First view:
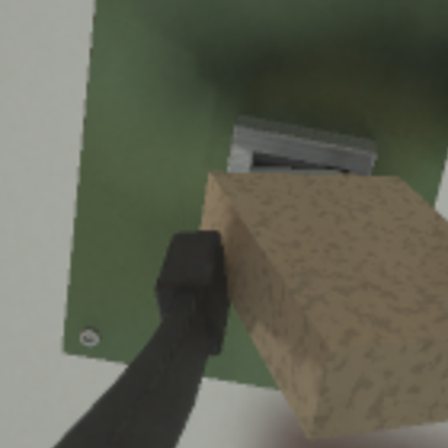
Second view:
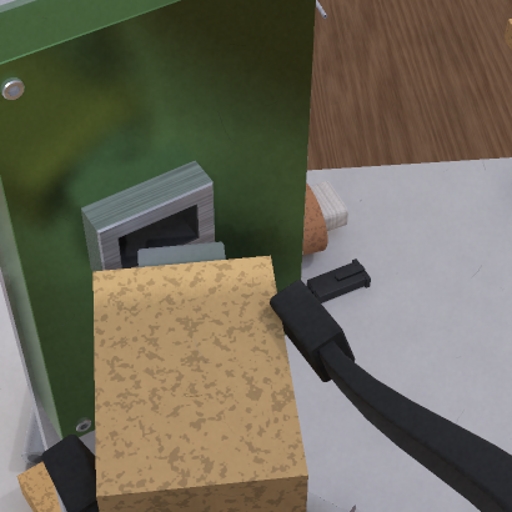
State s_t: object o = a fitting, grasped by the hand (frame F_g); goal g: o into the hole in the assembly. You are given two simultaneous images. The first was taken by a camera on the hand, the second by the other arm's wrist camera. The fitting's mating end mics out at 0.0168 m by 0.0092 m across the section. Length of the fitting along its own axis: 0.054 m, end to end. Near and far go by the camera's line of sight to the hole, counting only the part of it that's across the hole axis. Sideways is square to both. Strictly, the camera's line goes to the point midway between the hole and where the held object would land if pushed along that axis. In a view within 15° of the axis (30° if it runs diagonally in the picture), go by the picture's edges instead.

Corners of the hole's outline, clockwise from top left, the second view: (119,238), (196,205), (198,237), (123,270)
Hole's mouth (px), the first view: (296,186)
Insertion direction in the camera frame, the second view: [-0.51, -0.62, 0.60]
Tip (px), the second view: (181,260)

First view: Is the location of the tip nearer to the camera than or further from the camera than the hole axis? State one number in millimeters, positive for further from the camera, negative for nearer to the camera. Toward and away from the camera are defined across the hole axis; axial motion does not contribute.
-1.2

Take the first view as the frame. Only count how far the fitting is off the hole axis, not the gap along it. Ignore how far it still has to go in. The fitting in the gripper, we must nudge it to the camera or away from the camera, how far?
Away from the camera, 1.2 mm.

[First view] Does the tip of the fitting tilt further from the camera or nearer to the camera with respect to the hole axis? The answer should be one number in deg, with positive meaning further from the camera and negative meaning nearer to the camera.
-2

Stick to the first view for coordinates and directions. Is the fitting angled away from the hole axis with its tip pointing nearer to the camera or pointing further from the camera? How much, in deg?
2° nearer

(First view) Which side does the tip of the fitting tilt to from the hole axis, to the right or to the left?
Left

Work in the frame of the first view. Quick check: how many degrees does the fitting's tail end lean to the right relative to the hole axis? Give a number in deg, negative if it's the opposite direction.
25
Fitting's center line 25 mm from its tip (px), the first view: (347,263)

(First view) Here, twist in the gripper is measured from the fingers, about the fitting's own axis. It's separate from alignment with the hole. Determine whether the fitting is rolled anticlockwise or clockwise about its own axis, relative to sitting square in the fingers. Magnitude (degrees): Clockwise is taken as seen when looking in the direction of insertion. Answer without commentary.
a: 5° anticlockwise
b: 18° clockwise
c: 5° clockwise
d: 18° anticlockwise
b
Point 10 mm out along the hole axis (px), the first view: (293,207)
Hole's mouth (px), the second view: (159,238)
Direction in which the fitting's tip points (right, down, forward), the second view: [-0.10, -0.71, 0.70]
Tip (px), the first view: (288,192)
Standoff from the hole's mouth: 6.5 mm
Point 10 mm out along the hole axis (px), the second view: (184,270)

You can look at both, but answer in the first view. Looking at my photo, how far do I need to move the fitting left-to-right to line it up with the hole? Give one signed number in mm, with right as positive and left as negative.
+1.3 mm
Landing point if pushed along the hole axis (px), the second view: (166,239)
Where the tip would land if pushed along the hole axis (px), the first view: (290,179)
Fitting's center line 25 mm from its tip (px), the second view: (191,362)

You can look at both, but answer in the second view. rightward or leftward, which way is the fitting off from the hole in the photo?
rightward

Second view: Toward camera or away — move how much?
1.6 mm toward the camera.

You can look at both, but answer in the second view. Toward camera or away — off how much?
1.6 mm away from the camera.
